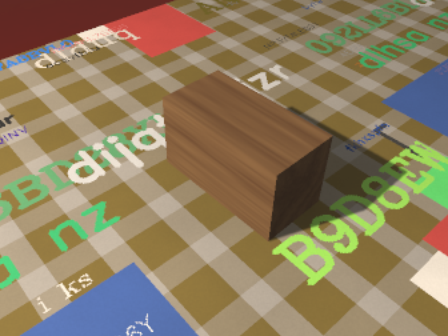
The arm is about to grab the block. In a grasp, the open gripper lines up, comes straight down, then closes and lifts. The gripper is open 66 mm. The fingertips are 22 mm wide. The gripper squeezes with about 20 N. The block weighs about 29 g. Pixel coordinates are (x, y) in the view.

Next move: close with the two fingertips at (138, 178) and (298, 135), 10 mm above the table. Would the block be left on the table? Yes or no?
No
